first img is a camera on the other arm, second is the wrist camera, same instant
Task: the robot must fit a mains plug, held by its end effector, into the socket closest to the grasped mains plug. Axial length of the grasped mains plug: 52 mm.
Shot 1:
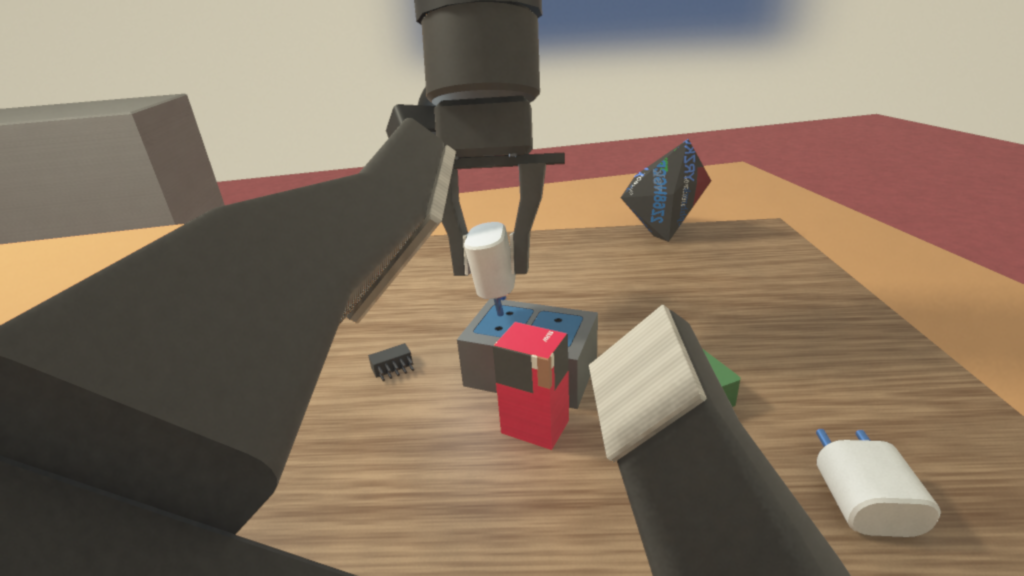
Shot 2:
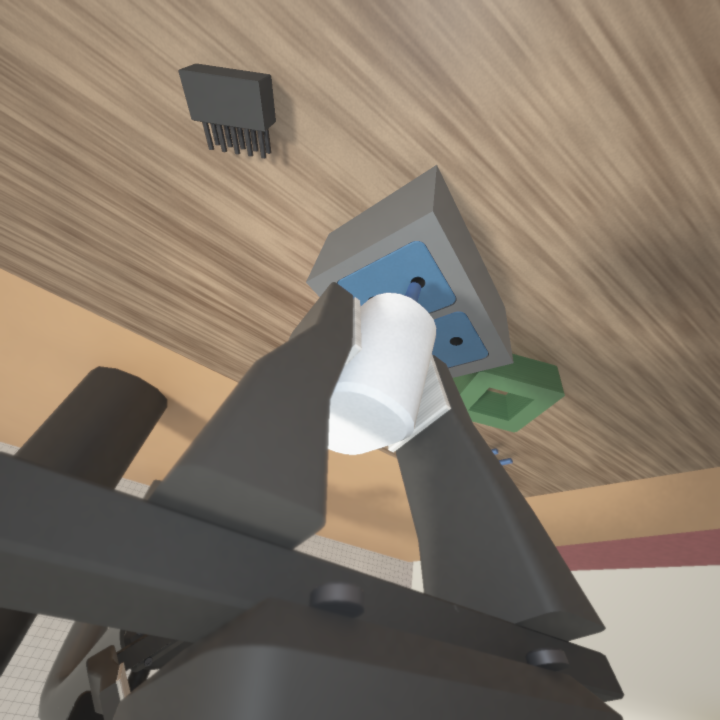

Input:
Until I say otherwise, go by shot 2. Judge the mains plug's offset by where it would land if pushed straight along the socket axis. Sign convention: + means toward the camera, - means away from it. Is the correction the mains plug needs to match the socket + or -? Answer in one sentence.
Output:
The correction is -.
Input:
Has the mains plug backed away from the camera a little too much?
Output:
No
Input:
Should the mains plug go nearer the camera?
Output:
No
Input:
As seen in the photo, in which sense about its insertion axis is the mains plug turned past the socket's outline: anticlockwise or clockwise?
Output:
anticlockwise
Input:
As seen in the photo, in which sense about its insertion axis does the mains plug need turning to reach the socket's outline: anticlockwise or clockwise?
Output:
clockwise
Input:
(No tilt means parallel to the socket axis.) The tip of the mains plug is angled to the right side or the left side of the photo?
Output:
It is angled to the right side.
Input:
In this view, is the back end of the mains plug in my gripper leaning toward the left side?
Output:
Yes
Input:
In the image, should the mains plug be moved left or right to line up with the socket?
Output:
Left
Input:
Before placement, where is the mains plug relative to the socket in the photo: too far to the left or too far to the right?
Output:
It's too far to the right.
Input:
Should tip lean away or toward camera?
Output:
toward
